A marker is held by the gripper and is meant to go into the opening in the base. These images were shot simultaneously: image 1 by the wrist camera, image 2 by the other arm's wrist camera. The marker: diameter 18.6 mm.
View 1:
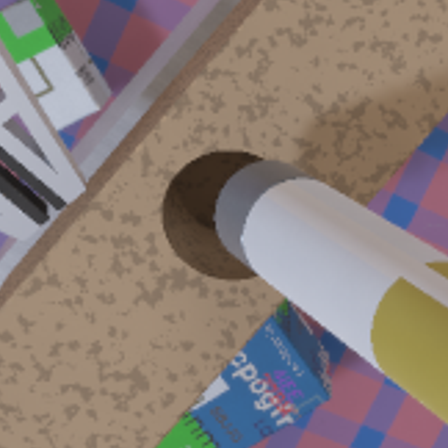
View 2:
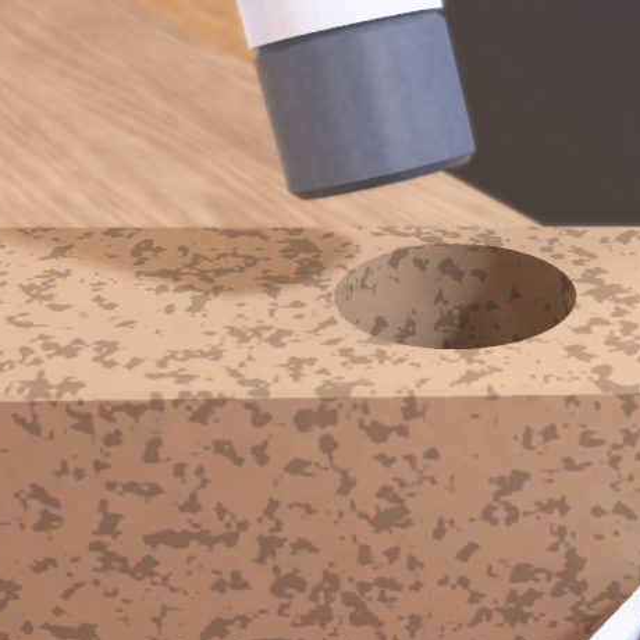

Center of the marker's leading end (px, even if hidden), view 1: (266, 211)
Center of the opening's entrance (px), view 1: (232, 216)
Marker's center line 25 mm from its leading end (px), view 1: (323, 250)
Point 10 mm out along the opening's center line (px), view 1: (230, 231)
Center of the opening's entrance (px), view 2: (456, 292)
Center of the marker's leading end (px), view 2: (384, 179)
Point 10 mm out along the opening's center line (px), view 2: (455, 199)
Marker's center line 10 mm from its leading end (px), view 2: (358, 77)
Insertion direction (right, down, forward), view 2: [-0.04, 0.87, 0.50]
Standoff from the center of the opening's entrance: 11 mm
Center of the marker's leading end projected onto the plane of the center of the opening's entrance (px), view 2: (388, 283)
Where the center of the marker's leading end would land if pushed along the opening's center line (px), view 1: (267, 196)
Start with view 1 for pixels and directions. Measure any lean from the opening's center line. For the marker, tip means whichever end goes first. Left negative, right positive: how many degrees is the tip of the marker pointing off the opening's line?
-21°
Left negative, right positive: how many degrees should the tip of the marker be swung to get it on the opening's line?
21°
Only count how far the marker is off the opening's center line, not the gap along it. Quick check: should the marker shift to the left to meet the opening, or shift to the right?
It should shift to the left.
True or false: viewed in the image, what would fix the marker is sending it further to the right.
False
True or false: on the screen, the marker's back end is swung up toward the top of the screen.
False
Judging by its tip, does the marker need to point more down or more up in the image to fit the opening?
down
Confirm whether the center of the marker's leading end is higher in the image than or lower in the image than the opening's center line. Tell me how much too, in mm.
3 mm higher
